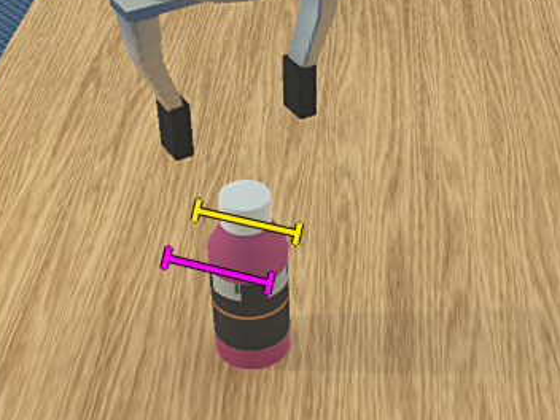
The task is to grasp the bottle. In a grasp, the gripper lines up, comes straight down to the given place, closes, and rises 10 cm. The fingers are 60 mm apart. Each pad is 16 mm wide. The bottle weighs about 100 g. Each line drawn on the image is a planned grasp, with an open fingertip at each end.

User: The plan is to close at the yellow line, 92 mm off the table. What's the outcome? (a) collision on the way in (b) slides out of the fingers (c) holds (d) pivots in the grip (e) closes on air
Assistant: c
